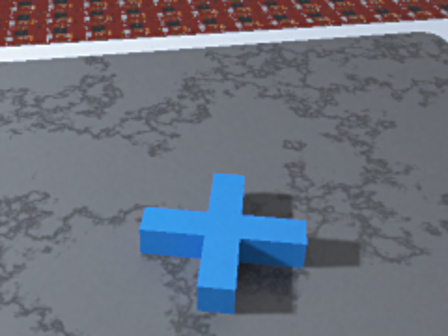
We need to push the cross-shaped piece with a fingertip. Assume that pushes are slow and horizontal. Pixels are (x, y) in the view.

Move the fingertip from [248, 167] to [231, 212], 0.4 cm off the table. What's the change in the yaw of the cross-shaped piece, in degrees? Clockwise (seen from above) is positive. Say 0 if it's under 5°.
0
